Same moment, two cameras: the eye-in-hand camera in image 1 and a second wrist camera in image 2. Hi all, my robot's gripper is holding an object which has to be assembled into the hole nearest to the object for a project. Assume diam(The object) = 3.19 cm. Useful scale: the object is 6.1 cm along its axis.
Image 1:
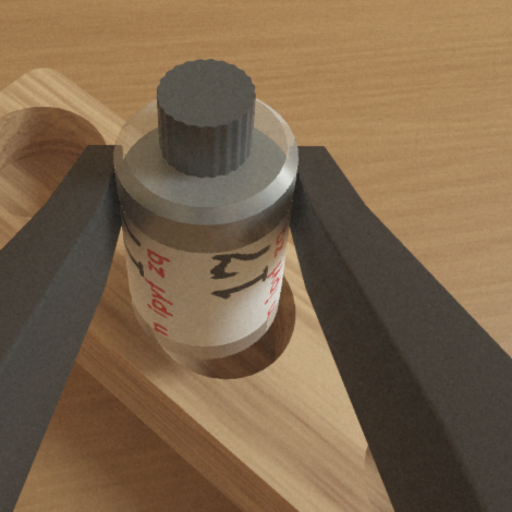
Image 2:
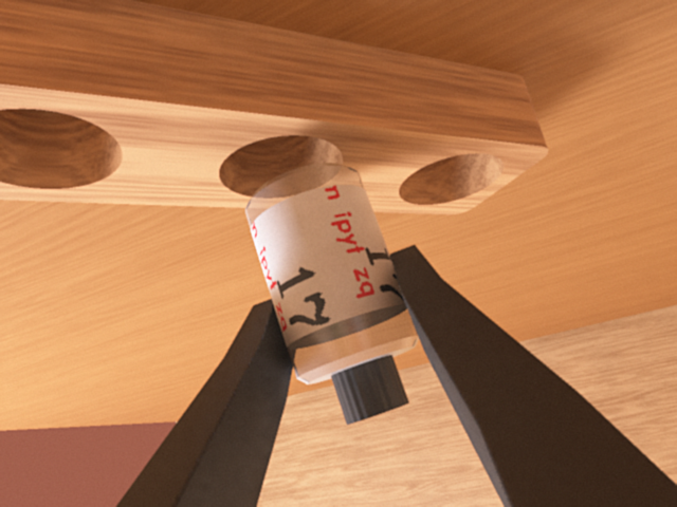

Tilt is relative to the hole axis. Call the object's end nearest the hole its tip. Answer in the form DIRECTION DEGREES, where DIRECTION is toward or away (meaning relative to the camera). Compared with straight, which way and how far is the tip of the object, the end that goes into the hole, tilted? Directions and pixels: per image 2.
toward 4
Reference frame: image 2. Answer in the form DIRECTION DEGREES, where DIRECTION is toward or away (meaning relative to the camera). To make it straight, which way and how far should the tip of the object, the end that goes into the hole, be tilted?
away 4
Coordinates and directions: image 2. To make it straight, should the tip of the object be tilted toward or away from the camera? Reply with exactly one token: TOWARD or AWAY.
AWAY
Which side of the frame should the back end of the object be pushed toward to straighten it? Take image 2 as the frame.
Left
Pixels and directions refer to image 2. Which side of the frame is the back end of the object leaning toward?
Right
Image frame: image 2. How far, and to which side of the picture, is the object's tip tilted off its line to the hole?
9° to the left
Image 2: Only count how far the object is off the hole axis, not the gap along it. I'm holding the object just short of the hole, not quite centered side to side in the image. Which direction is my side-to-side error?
Rightward.
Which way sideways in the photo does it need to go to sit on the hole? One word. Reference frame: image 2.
left
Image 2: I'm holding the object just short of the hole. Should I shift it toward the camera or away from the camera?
I should shift it away from the camera.
